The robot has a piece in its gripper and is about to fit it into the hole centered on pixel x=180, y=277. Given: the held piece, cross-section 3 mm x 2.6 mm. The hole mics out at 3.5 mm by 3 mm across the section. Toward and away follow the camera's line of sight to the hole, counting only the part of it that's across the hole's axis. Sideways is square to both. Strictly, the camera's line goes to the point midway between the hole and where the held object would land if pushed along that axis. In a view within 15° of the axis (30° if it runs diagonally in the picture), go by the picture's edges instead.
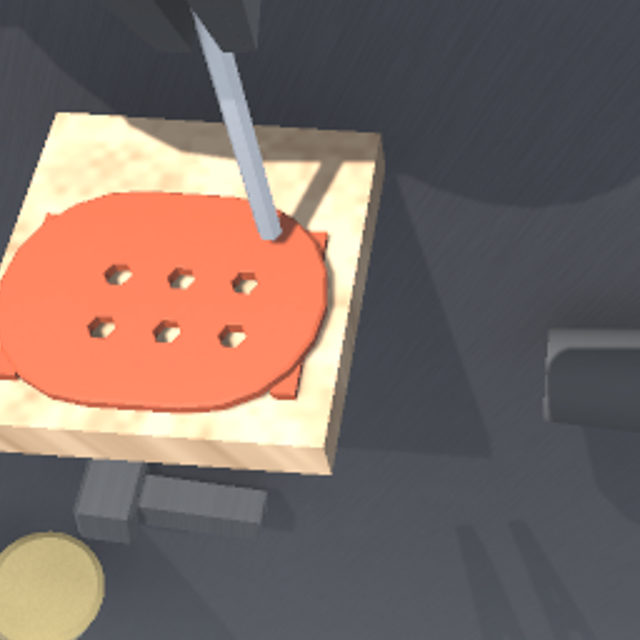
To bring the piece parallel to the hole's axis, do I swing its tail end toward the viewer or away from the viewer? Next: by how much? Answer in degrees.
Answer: 1° away
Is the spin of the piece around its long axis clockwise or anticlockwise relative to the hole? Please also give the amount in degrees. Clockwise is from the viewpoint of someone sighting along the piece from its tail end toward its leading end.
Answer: Unclear from this view: somewhere between 12° clockwise and 18° anticlockwise. I'd look again from closer, or from another side.
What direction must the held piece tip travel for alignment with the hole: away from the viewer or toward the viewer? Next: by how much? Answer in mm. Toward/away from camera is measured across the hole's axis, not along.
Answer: 0.0 mm
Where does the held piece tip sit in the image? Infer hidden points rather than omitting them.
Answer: (270, 232)
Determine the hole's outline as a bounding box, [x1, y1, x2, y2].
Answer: [167, 267, 194, 288]
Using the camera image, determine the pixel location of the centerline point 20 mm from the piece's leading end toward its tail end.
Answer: (243, 139)
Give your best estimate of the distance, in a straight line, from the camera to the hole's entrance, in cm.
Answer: 17.3 cm
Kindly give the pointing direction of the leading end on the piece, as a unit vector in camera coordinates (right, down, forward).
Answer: [-0.02, 0.57, 0.82]
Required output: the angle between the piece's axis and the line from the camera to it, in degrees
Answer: 33
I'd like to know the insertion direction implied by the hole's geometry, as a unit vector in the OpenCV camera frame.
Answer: [-0.02, 0.59, 0.81]
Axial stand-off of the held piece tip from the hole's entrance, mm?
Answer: 3.2 mm
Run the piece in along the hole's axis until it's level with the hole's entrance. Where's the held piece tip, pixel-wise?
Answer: (273, 245)
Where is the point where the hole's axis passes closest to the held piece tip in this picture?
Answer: (175, 264)
